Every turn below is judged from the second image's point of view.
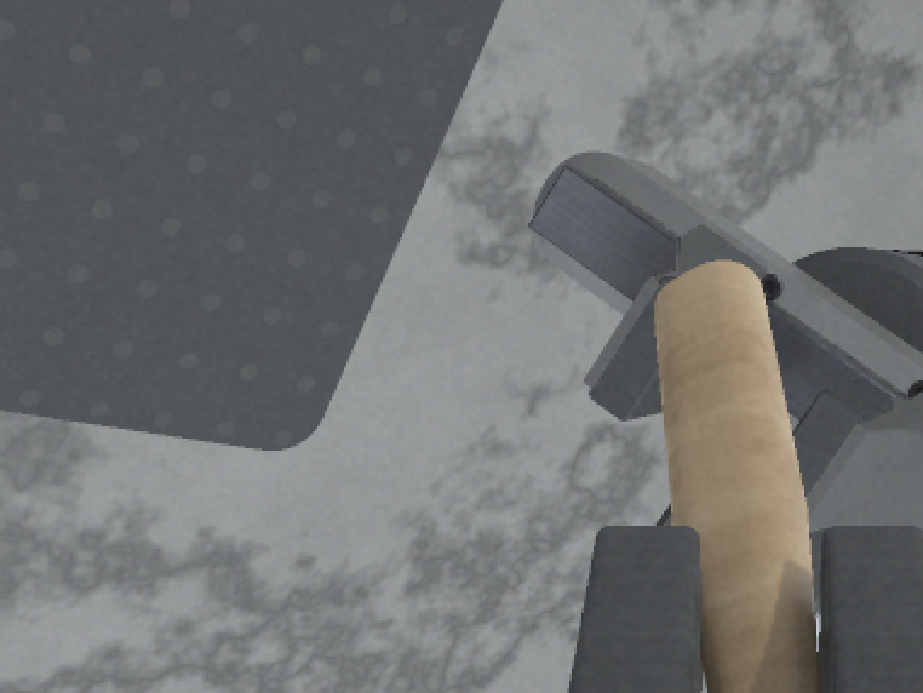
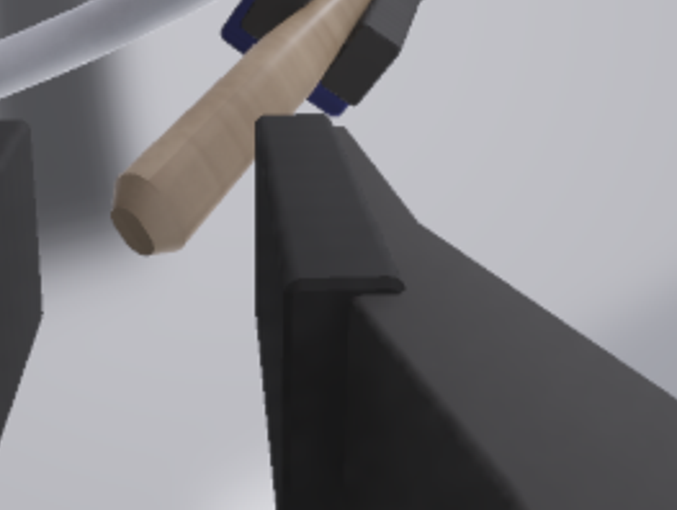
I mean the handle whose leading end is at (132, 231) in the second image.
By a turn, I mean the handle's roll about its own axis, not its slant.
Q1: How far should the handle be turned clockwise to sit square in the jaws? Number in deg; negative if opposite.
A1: -25.6
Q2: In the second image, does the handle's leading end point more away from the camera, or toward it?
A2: Toward
